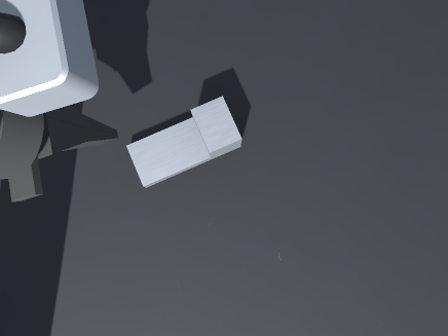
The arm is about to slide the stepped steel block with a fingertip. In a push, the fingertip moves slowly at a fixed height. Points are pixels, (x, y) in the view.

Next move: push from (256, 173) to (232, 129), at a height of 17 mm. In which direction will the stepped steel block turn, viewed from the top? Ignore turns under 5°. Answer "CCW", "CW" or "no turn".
CCW
